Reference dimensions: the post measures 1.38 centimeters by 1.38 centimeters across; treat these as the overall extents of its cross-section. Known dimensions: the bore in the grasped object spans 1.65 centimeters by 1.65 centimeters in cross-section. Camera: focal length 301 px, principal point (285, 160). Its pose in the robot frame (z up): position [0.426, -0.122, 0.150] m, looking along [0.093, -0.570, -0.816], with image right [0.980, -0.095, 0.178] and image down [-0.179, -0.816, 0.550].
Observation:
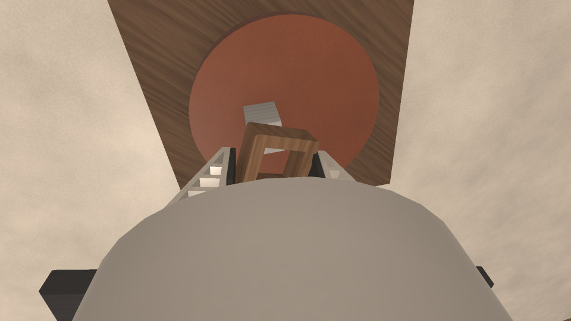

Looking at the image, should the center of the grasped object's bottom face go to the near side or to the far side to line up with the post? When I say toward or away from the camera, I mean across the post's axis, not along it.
near side
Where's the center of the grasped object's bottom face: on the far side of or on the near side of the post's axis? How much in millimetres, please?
5.3 mm to the far side
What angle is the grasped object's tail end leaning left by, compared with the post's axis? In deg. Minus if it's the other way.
-12
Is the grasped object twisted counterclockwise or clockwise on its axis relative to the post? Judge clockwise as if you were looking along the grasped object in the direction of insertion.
clockwise
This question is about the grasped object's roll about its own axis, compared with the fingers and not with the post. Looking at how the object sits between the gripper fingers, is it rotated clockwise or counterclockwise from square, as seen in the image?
Clockwise
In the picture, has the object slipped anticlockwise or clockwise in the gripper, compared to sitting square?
clockwise
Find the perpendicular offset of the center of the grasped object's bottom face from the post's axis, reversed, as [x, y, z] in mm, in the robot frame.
[-0.4, 5.3, 0.0]
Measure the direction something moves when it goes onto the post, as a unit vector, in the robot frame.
[0.00, 0.00, -1.00]
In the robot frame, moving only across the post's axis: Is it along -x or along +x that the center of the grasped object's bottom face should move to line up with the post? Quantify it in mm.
0.4 mm -x
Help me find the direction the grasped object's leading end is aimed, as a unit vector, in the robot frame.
[-0.20, -0.01, -0.98]
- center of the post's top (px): (266, 139)
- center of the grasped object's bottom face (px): (270, 155)
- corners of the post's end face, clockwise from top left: (246, 127), (281, 121), (284, 150), (251, 156)
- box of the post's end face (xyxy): [246, 121, 284, 156]
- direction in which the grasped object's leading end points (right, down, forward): [-0.37, -0.49, 0.79]
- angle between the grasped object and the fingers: 18°
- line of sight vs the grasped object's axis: 36°
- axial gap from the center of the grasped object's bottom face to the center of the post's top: 4.2 mm
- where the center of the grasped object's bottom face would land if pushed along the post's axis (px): (268, 150)
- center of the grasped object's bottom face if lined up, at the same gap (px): (267, 144)
